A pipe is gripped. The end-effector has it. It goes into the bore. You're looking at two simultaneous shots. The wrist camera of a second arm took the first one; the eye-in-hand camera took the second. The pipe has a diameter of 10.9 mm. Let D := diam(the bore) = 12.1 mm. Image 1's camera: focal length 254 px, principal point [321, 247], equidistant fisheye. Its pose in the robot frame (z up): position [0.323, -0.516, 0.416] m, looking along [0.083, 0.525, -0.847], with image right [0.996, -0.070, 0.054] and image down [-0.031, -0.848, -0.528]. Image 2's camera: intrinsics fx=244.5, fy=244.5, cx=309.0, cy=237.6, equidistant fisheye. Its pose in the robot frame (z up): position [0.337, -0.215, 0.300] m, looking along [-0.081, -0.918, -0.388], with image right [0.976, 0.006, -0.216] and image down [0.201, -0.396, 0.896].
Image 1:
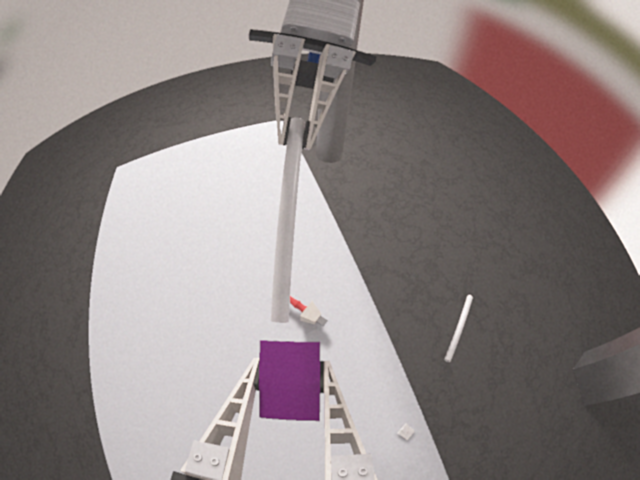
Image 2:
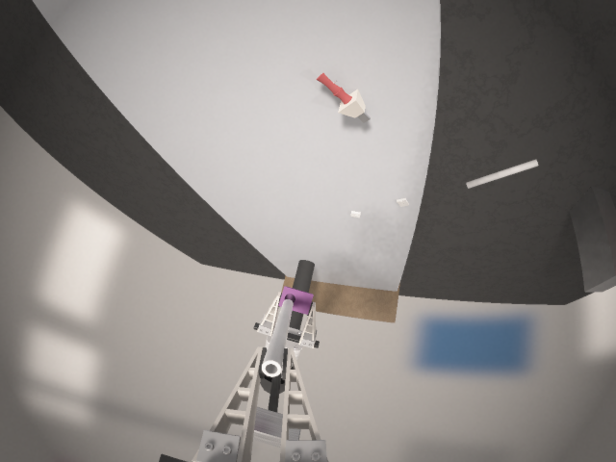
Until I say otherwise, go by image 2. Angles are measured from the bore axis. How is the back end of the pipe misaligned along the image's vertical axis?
Tilted down
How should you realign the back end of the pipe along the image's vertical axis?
Tilt it up
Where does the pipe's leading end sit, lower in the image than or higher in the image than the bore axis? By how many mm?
Lower, 5.0 mm
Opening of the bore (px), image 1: [280, 340]
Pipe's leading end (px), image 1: [279, 321]
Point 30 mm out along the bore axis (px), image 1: [281, 292]
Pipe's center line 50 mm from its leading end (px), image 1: [285, 238]
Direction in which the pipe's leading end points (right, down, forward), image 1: [-0.05, 0.99, -0.16]
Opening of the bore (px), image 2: [289, 298]
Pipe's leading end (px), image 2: [288, 304]
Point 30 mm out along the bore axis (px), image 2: [288, 300]
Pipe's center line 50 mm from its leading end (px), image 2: [284, 319]
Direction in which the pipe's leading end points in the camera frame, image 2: [-0.02, 0.00, 1.00]
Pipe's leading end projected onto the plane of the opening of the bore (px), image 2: [288, 303]
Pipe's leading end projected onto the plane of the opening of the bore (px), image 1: [279, 341]
